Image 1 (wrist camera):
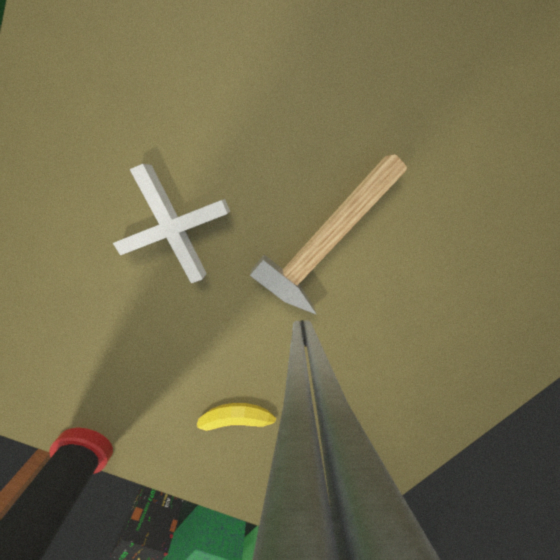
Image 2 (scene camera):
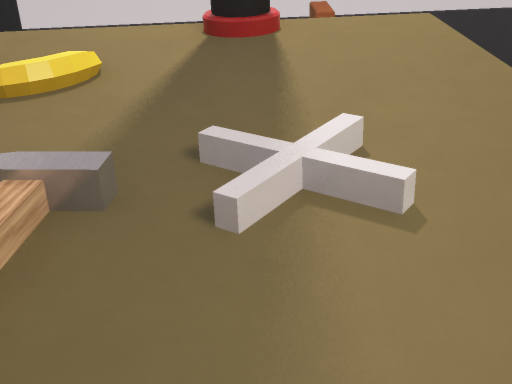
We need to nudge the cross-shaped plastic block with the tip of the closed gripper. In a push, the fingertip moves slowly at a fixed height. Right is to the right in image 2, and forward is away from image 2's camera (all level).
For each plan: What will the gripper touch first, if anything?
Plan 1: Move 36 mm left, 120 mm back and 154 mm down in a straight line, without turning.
Nothing
